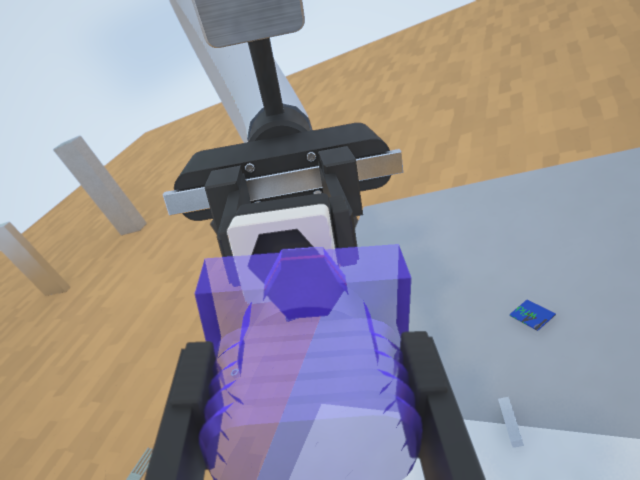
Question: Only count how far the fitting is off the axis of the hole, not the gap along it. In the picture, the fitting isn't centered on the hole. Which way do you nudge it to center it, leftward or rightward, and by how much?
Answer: Leftward, 7.5 mm

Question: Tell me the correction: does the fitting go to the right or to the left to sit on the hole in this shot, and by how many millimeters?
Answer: To the left, 7.5 millimeters

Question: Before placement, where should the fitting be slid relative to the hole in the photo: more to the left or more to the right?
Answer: It should be slid more to the left.

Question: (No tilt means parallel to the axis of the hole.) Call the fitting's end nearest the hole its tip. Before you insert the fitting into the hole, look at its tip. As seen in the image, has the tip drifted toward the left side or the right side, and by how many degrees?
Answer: The left side, 6 degrees

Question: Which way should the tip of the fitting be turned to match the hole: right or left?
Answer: Right

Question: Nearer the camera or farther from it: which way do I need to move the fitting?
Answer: Farther from it.

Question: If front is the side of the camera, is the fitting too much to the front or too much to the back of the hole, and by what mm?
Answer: Too much to the front, 4.6 mm.

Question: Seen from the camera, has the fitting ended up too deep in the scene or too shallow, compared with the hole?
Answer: Too shallow

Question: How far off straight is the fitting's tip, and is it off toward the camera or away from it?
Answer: 5°, toward the camera

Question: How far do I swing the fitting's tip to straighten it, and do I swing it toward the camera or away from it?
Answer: 5°, away from the camera

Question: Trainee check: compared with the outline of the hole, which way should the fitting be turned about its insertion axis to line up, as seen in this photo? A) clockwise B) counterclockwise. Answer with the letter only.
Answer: B

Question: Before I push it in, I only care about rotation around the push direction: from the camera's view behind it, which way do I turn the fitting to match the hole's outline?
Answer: Counterclockwise

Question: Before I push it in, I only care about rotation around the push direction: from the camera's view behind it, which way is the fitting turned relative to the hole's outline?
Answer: Clockwise
